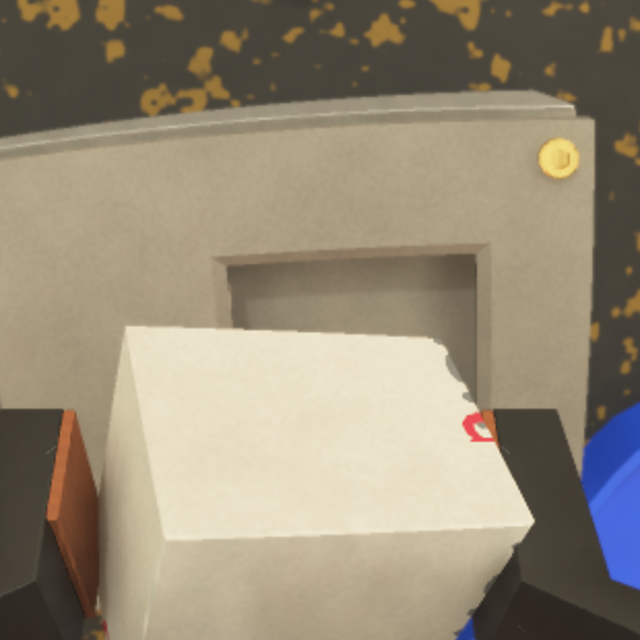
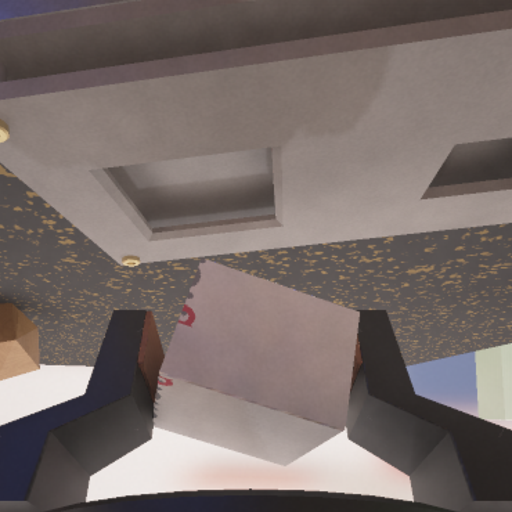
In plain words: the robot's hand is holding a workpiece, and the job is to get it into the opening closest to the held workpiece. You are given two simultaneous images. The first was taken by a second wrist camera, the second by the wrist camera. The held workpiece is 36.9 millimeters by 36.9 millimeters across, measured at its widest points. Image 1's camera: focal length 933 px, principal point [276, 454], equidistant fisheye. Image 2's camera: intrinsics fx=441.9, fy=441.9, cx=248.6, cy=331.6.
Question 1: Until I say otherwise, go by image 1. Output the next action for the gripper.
Tilt the workpiece's tail end 19° to the left and 19° nearer to the camera, pivoting on its leading end. Roll it 17° anticlockwise, as seen from its tail end. Move the workpiece 13 mm to the right and 3 mm further from the camera. Then slide it straight in.
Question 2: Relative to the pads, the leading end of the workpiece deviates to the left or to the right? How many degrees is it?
left, 13°
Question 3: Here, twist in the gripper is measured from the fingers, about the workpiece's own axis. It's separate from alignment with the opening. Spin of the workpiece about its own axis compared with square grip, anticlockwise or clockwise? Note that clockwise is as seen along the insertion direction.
clockwise
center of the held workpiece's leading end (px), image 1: [254, 446]
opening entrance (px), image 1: [357, 378]
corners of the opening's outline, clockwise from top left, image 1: [224, 269], [477, 256], [477, 479], [249, 488]
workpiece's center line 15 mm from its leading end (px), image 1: [283, 542]
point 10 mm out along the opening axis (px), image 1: [357, 405]
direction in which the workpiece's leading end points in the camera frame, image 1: [-0.23, -0.73, 0.65]
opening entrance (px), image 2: [202, 202]
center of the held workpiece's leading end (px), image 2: [260, 323]
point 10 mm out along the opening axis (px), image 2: [204, 239]
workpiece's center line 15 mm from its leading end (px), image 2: [247, 375]
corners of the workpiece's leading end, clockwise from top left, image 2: [202, 256], [360, 311], [303, 372], [183, 333]
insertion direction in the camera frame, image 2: [-0.08, -0.98, 0.17]
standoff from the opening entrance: 32 mm
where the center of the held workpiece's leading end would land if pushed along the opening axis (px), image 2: [250, 206]
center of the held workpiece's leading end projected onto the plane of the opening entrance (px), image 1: [276, 350]
